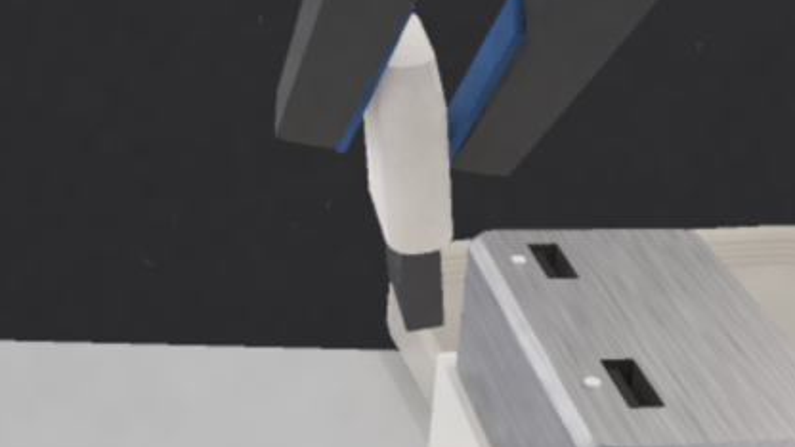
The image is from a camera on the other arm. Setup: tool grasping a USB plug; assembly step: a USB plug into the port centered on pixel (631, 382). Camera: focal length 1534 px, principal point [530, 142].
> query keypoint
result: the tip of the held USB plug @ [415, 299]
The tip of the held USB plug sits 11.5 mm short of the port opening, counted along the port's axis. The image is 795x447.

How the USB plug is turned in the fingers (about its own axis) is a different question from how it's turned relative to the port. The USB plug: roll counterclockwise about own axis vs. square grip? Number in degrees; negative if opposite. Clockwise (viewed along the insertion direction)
+3

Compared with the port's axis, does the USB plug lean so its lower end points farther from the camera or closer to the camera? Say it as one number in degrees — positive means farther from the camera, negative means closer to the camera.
+12

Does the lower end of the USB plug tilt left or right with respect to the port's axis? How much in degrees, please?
6 deg right

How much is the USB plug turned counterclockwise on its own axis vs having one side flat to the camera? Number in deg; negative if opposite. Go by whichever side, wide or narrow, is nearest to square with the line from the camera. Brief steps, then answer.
Across its lower end, its midline runs from [396, 303] to [434, 296]
Square to the camera, that would run from [396, 301] to [435, 298]
So it's rolled about 9° counterclockwise
Answer: +9

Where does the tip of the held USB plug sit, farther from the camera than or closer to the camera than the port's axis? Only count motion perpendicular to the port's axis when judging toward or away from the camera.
closer

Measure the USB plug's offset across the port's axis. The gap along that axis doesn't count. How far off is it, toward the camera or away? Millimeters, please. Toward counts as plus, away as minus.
+7.8 mm

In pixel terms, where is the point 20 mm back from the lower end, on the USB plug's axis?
[406, 154]

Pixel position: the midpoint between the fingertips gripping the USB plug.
[390, 141]

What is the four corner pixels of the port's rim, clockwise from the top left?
[598, 359], [633, 358], [666, 407], [629, 408]

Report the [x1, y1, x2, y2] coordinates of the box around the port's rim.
[598, 358, 666, 408]

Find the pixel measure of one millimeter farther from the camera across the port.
3.9

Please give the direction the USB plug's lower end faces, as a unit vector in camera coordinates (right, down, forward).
[0.01, 0.86, 0.52]

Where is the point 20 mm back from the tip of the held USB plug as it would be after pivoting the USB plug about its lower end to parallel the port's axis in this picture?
[430, 140]

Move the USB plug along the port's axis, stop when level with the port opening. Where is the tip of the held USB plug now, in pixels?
[407, 386]
